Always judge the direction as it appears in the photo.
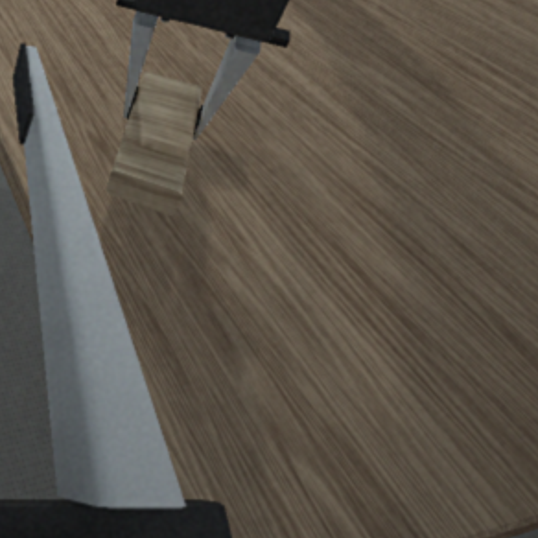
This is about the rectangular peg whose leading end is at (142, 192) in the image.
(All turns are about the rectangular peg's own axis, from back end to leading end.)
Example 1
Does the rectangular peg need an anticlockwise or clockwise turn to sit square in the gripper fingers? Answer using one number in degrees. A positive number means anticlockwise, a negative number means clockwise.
-1
